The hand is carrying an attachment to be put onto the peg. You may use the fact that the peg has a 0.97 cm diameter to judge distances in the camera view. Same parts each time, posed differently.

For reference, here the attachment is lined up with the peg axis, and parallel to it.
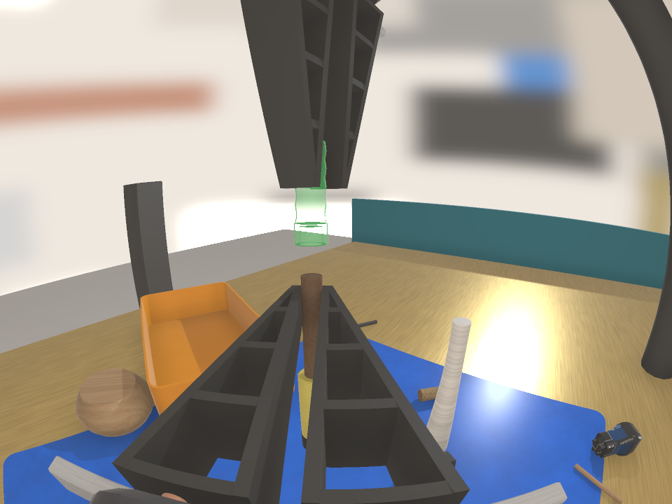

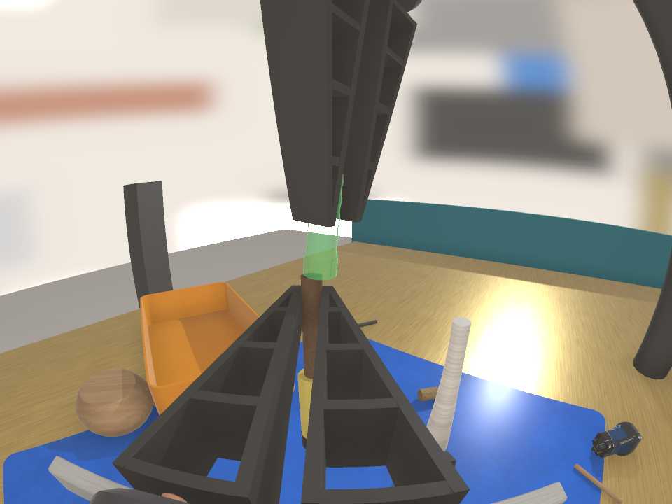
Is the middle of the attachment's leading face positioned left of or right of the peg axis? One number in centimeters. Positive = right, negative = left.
0.37

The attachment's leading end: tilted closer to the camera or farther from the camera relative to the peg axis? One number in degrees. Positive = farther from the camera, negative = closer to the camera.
5.8
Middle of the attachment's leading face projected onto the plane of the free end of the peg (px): (319,277)
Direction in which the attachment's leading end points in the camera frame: [-0.08, 0.96, 0.26]

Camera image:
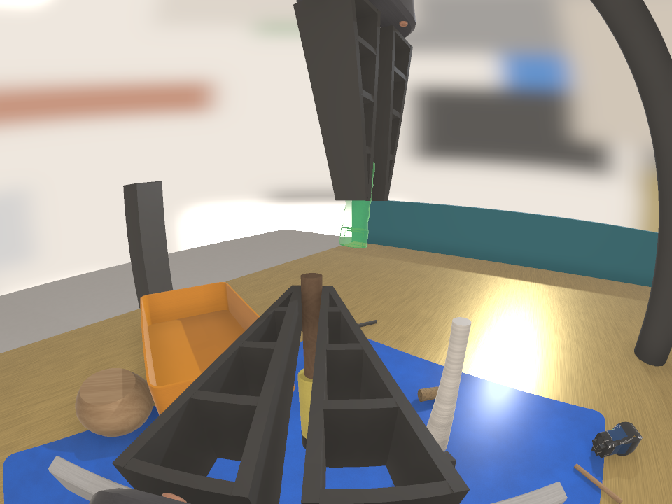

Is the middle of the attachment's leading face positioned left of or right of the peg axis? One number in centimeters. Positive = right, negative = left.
2.02

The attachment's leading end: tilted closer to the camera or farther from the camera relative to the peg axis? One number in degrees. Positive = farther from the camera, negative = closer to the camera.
-0.6
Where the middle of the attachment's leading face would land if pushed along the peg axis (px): (352,262)
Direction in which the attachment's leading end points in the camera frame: [-0.11, 0.98, 0.15]

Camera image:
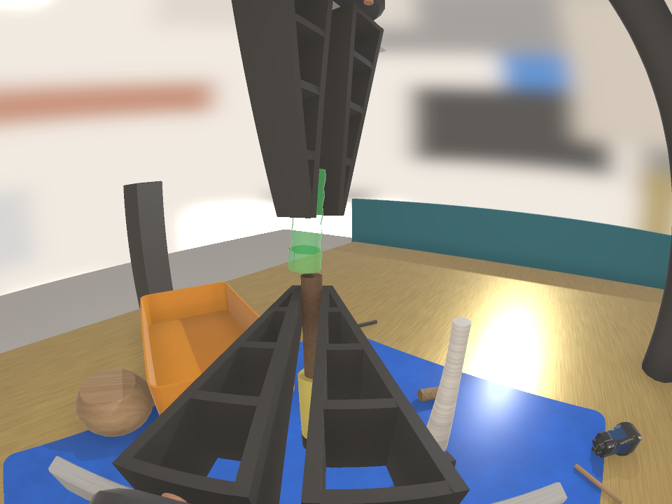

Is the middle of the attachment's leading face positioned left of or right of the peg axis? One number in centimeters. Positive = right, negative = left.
-0.31

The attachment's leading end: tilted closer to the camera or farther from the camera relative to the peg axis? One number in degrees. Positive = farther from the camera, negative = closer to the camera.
4.5
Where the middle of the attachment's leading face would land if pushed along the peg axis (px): (304,274)
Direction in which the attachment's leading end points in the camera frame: [-0.08, 0.97, 0.24]

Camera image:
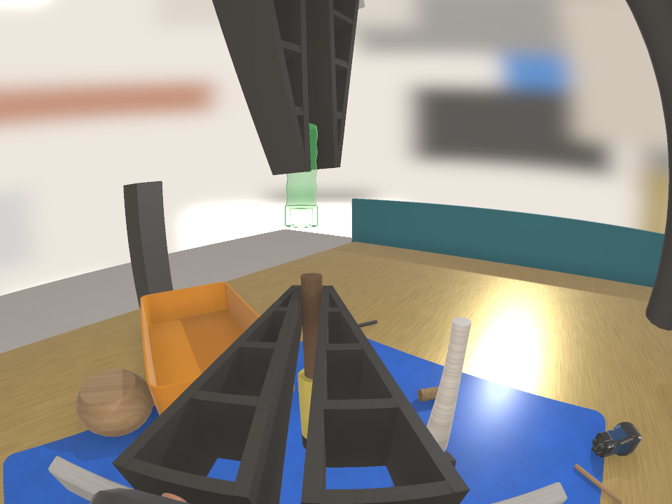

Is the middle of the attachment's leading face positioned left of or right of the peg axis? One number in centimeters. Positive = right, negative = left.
-0.42

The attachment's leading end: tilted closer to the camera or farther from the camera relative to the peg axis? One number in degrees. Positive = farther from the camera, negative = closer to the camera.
0.6
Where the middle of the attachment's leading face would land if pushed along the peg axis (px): (302,273)
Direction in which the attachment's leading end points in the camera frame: [-0.01, 0.98, 0.18]

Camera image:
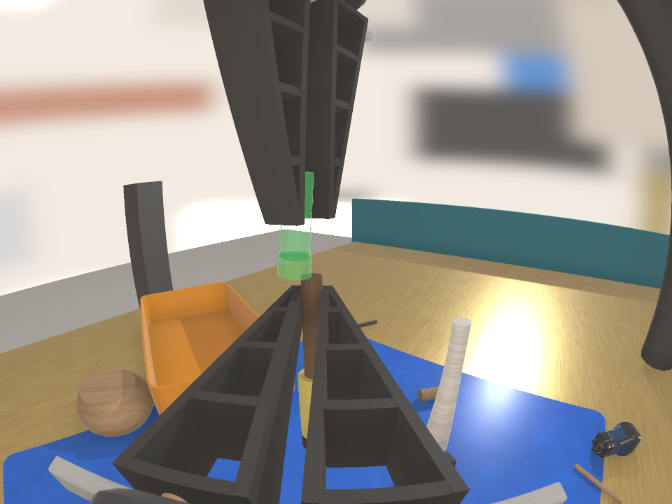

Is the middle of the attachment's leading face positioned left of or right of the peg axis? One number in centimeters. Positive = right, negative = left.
-0.76

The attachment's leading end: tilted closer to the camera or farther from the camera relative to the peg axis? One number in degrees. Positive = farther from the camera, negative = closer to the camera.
2.2
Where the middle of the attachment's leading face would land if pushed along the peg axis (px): (294,277)
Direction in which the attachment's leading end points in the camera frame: [-0.06, 0.98, 0.20]

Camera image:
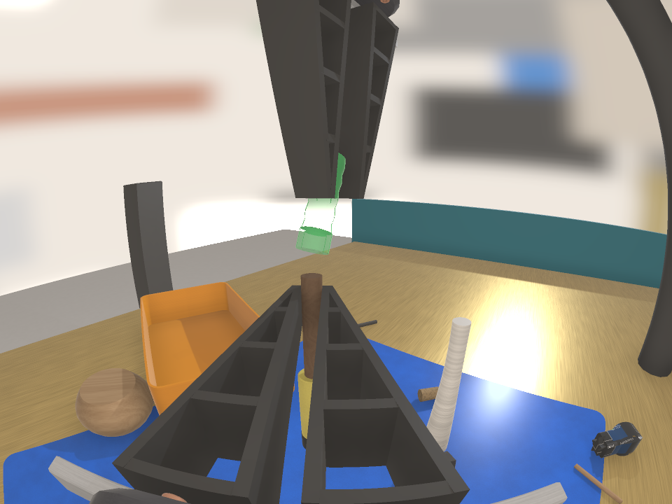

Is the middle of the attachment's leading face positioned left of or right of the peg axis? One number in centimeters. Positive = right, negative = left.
0.04

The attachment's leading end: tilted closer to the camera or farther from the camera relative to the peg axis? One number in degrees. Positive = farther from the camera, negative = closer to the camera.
-15.1
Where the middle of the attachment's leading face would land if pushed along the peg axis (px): (312,276)
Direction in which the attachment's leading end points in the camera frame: [-0.19, 0.97, -0.11]
